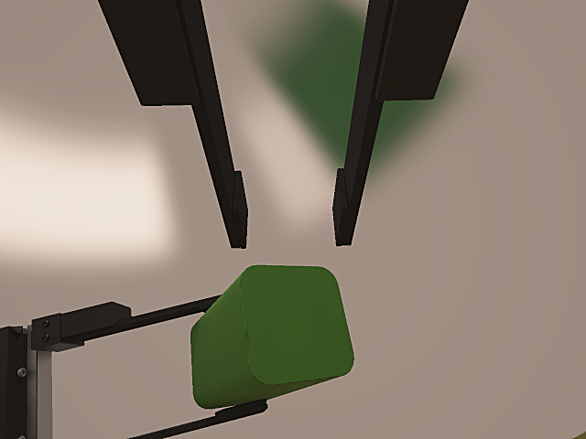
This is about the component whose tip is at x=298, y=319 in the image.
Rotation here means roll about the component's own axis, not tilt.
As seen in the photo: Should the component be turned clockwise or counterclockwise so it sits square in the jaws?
Counterclockwise
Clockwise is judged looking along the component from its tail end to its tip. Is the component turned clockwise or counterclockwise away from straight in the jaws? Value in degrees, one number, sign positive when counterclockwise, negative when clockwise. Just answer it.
6
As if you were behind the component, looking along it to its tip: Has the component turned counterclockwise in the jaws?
Yes
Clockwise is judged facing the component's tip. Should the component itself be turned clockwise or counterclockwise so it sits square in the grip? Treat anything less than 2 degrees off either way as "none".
Counterclockwise
